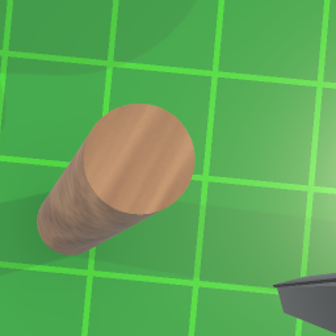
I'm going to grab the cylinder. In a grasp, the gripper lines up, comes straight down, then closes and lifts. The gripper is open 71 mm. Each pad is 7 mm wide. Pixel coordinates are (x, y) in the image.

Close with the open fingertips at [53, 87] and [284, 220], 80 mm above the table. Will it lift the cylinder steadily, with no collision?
No
